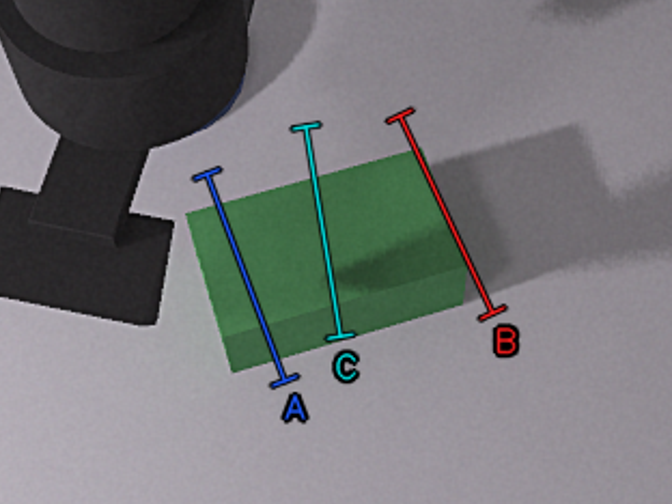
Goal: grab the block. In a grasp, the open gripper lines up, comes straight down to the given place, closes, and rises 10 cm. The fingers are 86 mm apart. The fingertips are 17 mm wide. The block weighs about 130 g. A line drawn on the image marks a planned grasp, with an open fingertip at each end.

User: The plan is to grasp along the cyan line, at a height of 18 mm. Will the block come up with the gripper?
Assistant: Yes
